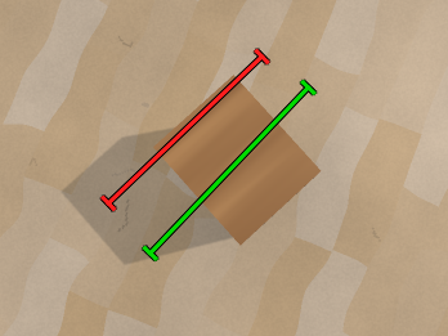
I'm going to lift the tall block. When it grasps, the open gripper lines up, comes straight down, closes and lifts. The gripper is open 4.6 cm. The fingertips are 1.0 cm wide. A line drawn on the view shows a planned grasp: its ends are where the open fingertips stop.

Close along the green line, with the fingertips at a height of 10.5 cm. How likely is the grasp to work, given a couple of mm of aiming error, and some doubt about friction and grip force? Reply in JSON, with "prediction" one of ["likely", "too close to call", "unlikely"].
{"prediction": "unlikely"}
